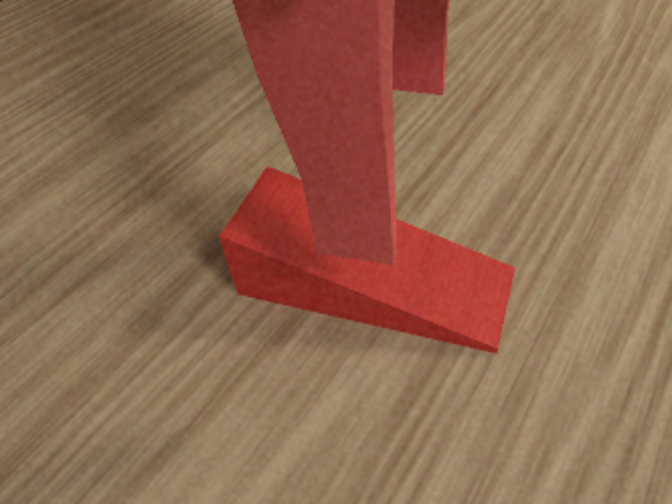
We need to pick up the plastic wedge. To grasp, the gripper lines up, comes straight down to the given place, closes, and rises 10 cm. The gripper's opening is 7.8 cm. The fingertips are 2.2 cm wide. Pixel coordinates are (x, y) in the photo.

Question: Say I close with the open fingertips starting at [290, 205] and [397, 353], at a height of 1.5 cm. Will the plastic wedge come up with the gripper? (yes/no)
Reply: no
